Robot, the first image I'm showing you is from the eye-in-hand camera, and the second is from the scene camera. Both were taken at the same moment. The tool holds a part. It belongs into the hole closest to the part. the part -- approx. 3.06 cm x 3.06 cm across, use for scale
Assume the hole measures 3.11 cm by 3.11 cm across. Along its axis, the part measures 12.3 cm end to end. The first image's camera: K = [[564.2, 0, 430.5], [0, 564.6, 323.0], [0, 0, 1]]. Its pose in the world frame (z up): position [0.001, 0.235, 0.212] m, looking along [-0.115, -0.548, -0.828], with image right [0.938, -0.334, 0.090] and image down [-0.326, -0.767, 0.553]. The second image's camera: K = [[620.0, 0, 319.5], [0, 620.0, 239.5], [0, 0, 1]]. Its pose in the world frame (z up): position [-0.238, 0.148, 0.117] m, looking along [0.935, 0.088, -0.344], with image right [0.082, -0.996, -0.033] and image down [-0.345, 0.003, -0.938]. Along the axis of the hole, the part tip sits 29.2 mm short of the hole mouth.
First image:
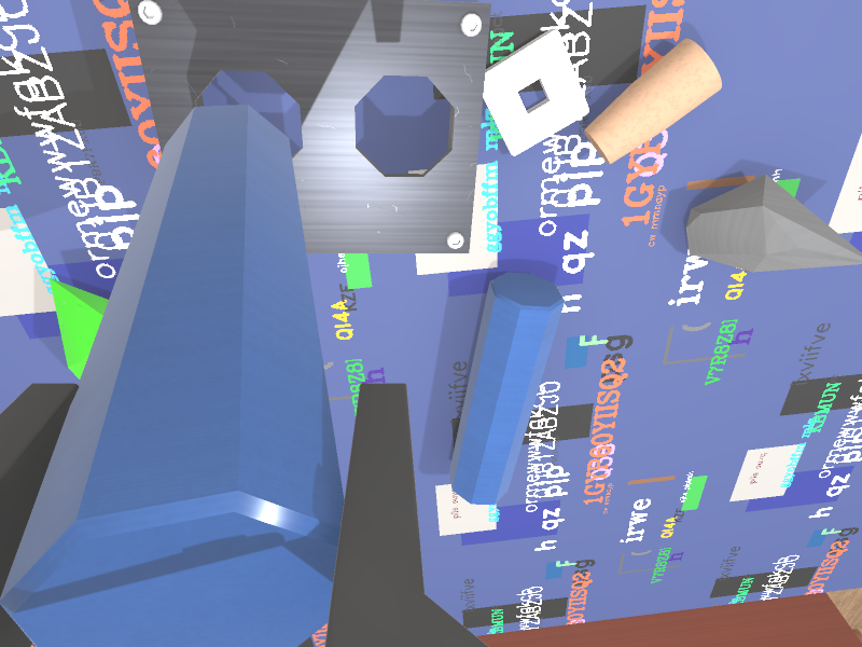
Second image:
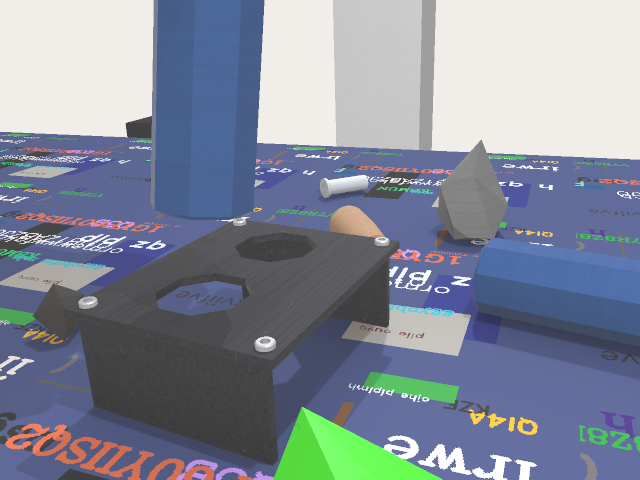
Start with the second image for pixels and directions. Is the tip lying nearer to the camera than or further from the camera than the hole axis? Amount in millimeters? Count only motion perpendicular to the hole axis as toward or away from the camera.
Nearer, 1 mm

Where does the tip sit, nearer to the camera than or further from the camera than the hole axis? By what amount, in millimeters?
Nearer, 1 mm

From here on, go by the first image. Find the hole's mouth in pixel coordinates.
(250, 125)

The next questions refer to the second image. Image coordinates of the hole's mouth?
(203, 292)

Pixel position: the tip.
(201, 210)

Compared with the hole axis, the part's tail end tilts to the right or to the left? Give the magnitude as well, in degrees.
Right, 8°

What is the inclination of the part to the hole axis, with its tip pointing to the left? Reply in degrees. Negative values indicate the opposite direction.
+8

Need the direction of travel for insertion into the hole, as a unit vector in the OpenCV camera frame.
[0.03, 0.94, 0.34]

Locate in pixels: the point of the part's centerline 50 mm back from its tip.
(207, 48)

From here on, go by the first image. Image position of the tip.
(233, 163)

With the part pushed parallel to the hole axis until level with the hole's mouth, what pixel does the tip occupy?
(251, 133)

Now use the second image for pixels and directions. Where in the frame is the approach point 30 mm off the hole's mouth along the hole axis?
(194, 207)

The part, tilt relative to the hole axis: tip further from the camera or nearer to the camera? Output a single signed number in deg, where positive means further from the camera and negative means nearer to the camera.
-6

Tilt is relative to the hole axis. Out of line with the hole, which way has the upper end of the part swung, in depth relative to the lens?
Away from the lens

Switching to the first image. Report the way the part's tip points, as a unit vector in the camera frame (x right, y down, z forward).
[-0.25, -0.58, 0.78]

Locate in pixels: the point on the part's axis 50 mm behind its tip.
(226, 254)

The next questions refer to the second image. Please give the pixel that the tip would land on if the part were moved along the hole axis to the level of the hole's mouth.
(210, 293)

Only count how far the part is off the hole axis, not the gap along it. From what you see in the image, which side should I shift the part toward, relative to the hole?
The left

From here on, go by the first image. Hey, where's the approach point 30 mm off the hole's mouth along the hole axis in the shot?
(230, 155)

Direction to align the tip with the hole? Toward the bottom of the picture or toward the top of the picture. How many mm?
Up, 2 mm
